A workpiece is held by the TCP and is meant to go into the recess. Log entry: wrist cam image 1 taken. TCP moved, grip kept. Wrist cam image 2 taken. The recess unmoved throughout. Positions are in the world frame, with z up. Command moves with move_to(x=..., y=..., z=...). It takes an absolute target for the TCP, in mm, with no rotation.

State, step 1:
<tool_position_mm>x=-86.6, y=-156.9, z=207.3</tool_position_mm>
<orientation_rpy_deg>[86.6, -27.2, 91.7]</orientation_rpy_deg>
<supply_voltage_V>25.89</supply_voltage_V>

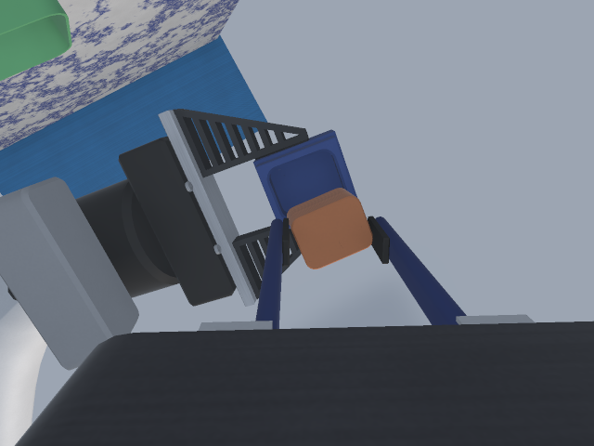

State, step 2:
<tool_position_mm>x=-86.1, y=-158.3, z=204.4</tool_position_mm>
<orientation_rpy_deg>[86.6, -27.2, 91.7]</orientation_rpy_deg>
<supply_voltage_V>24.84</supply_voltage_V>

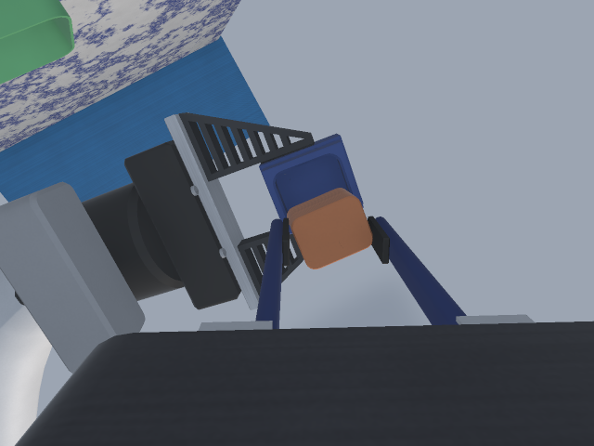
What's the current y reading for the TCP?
-158.3 mm

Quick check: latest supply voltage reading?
24.84 V

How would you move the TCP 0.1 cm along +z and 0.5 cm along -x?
move_to(x=-91.1, y=-158.3, z=205.4)
